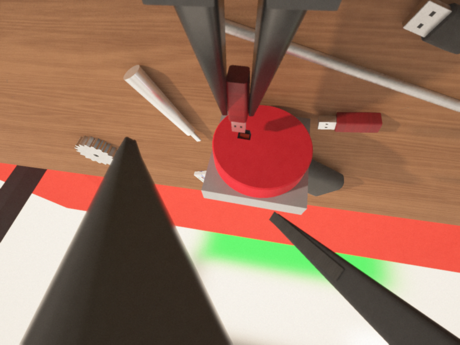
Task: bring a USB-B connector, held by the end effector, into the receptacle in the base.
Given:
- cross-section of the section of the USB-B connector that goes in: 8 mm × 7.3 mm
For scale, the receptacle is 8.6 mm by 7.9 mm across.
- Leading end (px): (239, 127)
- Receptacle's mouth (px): (244, 134)
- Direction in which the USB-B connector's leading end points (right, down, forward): [0.02, 0.44, 0.90]
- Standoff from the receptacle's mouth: 9 mm
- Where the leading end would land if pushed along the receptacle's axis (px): (239, 136)
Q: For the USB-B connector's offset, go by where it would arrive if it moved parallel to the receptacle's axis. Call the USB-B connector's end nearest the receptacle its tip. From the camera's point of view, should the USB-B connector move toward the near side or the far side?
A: Toward the far side.
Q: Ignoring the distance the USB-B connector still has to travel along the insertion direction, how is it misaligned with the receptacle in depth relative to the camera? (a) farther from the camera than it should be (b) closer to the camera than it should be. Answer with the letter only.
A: b
